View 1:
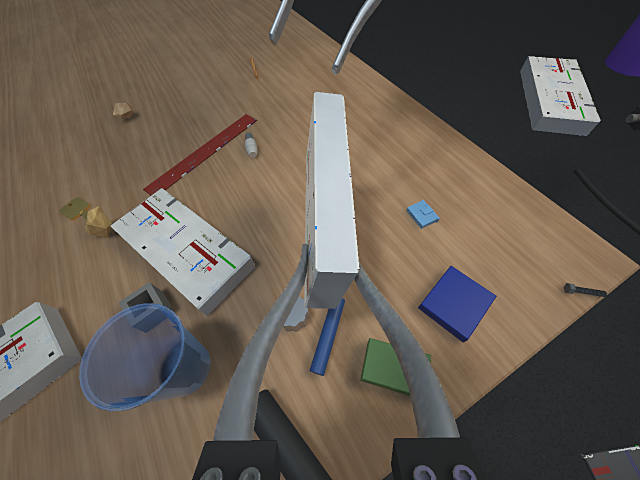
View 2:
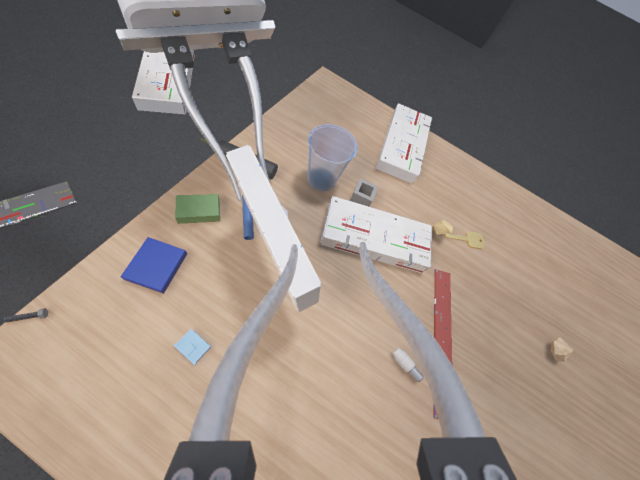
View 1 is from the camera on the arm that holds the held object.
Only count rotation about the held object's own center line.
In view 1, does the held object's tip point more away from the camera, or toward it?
away
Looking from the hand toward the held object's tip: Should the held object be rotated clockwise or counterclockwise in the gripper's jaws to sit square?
counterclockwise
